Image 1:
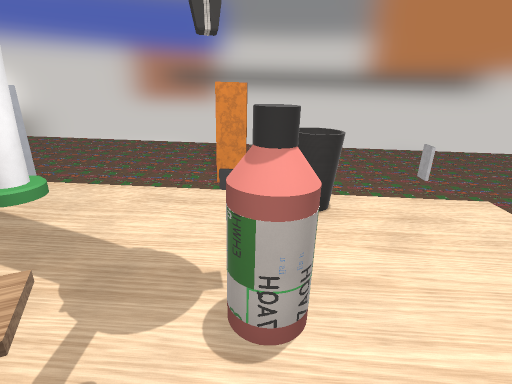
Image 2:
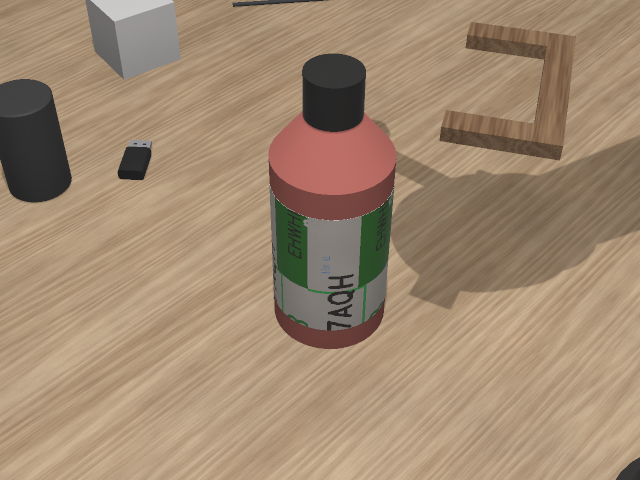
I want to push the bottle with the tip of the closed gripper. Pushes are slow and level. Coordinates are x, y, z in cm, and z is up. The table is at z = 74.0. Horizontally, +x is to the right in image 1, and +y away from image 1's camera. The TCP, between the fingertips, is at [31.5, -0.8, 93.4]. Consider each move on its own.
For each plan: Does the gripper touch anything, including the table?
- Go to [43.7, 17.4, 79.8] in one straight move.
Yes.
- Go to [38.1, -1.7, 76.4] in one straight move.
Yes.
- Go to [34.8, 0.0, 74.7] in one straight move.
Yes.
